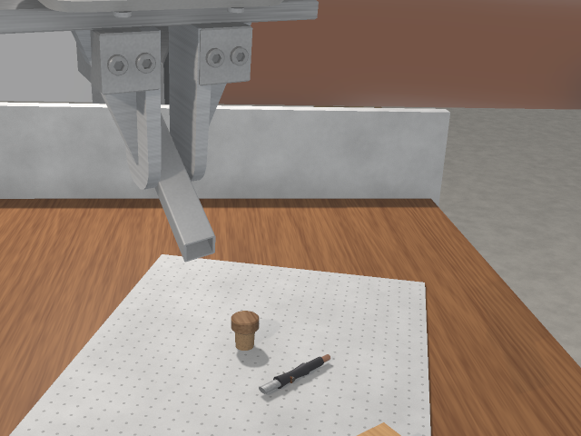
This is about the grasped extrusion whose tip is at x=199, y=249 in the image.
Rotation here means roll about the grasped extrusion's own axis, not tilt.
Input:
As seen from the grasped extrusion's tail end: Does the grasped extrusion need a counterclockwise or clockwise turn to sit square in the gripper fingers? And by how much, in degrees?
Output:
12° counterclockwise
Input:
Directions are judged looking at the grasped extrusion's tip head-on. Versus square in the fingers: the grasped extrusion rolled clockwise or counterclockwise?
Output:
counterclockwise
